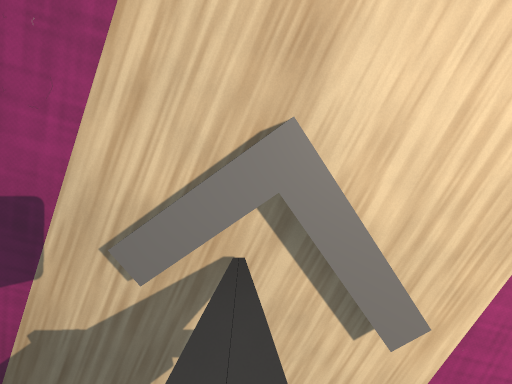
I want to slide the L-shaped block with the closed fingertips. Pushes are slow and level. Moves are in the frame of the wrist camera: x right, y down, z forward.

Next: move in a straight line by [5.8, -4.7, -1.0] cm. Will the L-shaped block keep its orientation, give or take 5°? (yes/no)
yes
